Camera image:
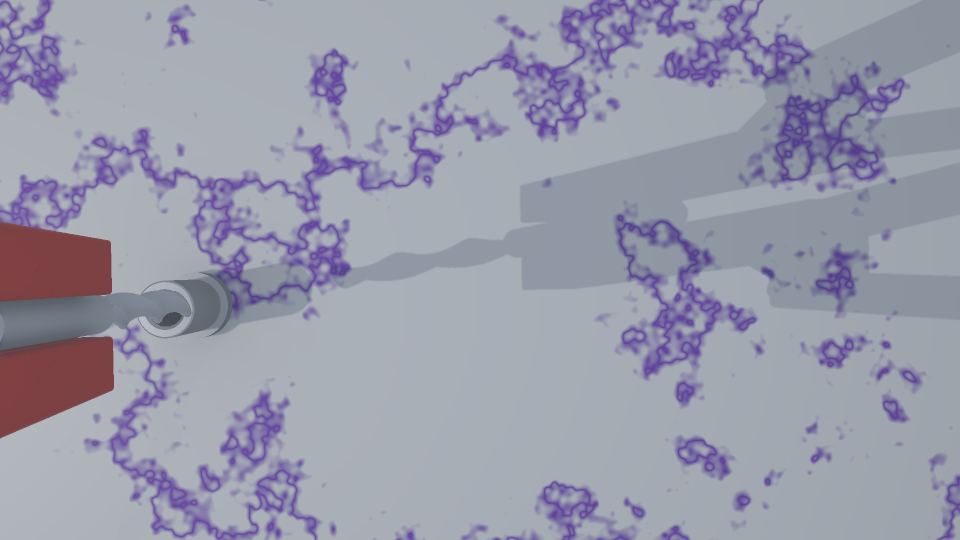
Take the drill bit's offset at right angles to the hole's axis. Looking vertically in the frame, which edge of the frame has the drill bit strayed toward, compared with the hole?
The top edge
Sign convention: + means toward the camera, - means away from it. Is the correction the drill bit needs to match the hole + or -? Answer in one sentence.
The correction is -.
